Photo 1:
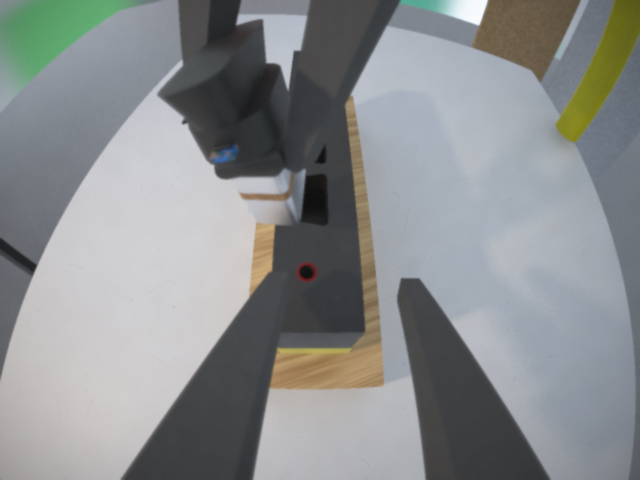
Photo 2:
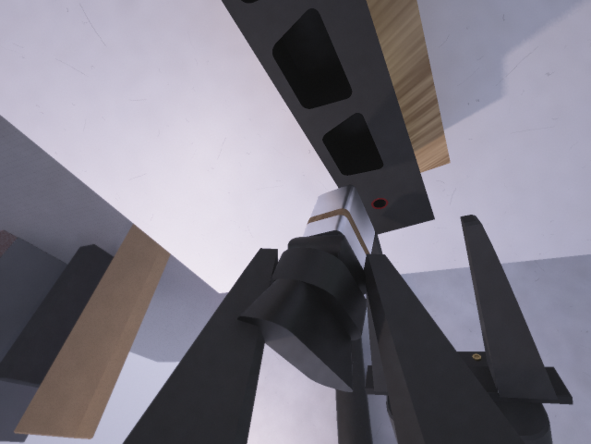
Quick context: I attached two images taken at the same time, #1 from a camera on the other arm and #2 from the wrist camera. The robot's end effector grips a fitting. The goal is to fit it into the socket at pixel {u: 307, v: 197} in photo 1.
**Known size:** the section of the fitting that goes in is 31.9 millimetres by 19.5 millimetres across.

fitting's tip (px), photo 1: (281, 198)
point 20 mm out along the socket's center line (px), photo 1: (307, 170)
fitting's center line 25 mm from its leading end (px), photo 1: (261, 151)
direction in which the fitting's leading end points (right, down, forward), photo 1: [0.19, 0.57, 0.80]
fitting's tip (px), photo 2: (346, 211)
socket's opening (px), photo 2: (352, 150)
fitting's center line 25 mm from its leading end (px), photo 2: (333, 256)
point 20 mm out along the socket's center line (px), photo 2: (355, 179)
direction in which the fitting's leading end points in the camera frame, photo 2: [0.32, -0.73, 0.60]
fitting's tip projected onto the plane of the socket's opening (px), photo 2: (344, 181)
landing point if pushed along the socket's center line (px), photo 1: (284, 224)
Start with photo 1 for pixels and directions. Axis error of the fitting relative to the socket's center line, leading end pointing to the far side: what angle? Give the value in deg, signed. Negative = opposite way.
-8.1
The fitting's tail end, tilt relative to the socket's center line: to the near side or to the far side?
far side
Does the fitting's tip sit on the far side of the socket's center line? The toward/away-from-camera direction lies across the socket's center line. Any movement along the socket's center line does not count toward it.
no
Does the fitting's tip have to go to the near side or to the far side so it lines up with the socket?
far side
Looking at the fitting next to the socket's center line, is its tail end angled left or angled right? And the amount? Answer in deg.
12.7° left
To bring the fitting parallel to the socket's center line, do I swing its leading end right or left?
left
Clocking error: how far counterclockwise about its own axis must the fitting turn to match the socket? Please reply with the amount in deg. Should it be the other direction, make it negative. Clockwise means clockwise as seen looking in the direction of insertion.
2.1
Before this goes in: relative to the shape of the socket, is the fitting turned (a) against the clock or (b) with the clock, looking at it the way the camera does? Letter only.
b
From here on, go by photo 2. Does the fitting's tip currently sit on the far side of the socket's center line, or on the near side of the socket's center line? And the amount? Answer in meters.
0.0184 m to the far side
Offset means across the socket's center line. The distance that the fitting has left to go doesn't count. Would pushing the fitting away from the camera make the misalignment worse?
Yes
